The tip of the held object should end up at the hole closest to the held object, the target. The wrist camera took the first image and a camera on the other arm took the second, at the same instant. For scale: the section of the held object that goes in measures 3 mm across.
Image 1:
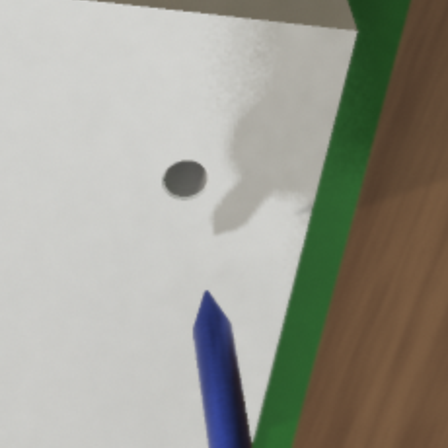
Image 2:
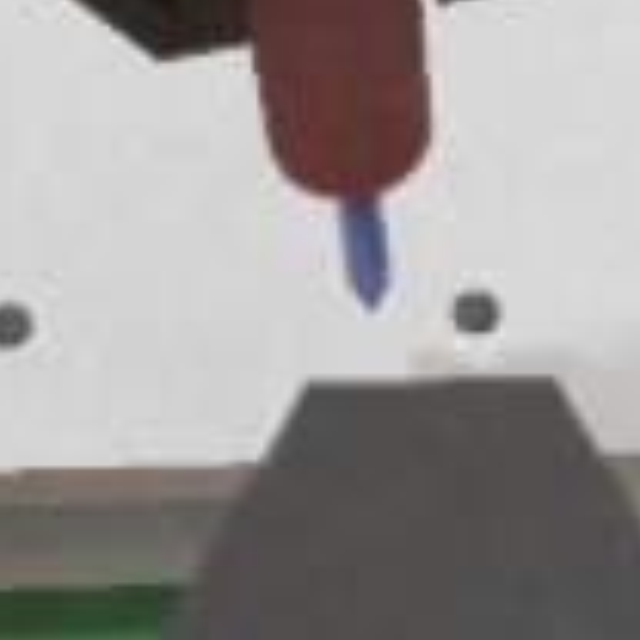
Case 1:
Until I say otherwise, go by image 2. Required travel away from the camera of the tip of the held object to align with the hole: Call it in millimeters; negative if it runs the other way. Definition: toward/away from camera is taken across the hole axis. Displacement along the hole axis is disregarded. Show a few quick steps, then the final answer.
Image 2: tip at (373, 310), hole at (475, 311)
Image 1: tip at (206, 292), hole at (186, 180)
Let g be the gap along the axis, d the offset away from image 2's camera, and s the offset to the right in image 2
s ≈ -6.8 mm
In image 2 it looks 0.5 mm out along the axis: 0.46 g + 0.89 d + 0.04 s = 0.5
In image 1 it looks 8.7 mm out along the axis: 0.57 g - 0.18 d - 0.8 s = 8.7
Solving: g = 5.2 mm, d = -1.8 mm
=> 1.8

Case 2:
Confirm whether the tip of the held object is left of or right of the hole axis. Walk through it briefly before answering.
Tip at (373, 310), hole at (475, 311)
Gap along the axis ≈ 5.2 mm
Pushed straight in, it lands at (377, 346)
Its miss has a component of 100.9 px left
Scale that way ≈ 14.77 px/mm
Offset = 100.9 / 14.77 = 6.8 mm
=> left
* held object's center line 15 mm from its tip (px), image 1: (227, 426)
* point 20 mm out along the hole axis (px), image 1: (211, 347)
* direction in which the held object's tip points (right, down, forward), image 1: [-0.17, -0.45, 0.88]
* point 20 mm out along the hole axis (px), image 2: (466, 161)
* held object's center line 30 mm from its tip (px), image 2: (341, 64)
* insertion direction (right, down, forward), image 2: [0.01, 0.61, 0.79]
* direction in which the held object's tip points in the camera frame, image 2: [0.01, 0.61, 0.79]
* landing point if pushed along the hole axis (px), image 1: (200, 252)
